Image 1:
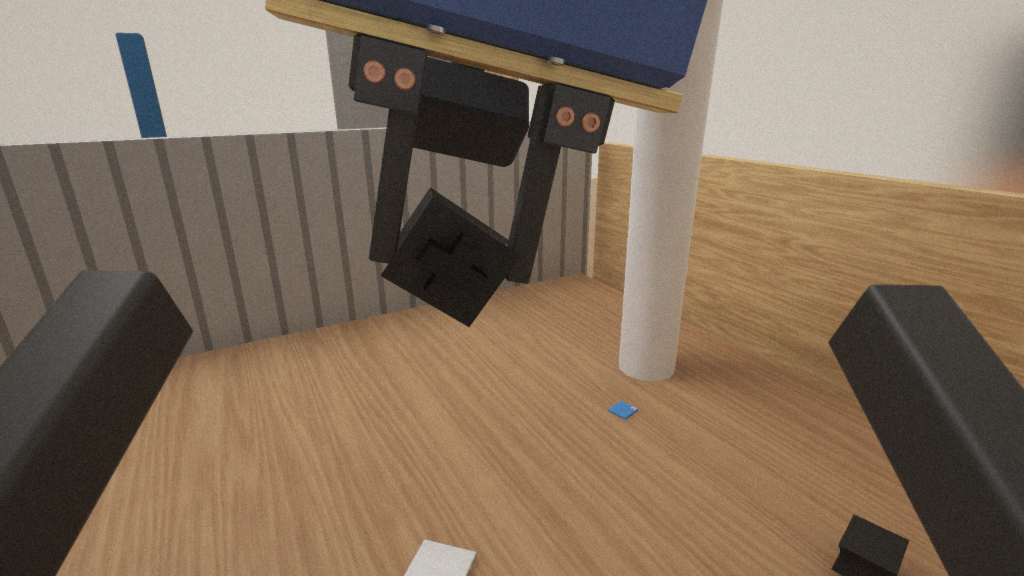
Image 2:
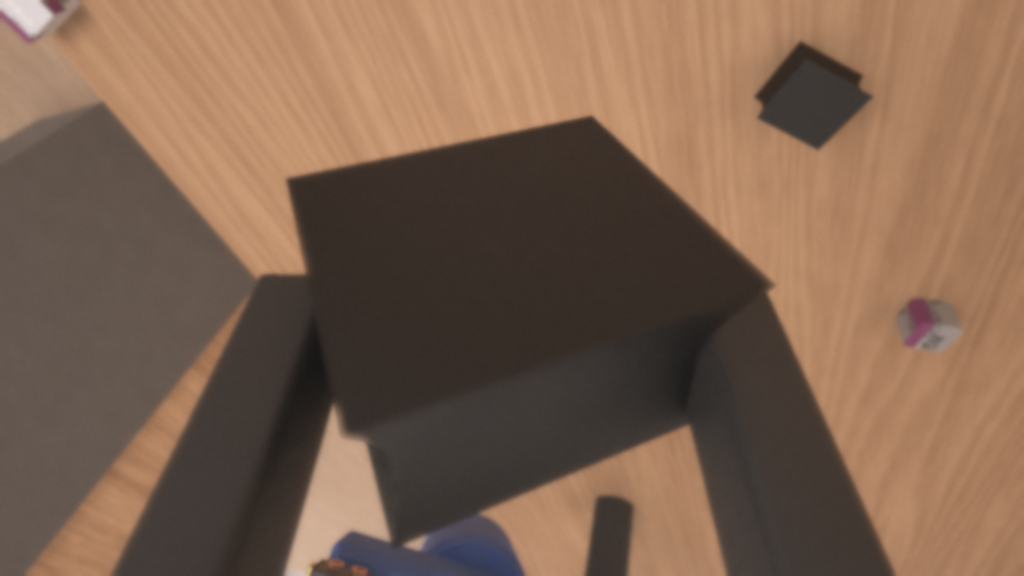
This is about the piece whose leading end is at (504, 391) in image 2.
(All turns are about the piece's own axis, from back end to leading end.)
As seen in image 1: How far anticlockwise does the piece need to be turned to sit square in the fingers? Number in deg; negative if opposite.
24

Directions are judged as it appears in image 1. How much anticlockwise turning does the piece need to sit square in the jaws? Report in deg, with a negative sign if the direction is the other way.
24

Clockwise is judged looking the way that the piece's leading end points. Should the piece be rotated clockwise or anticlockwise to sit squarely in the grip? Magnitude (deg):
clockwise, 24 degrees

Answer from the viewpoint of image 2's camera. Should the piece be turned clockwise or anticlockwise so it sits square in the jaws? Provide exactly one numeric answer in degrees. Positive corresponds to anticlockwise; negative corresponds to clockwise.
-24
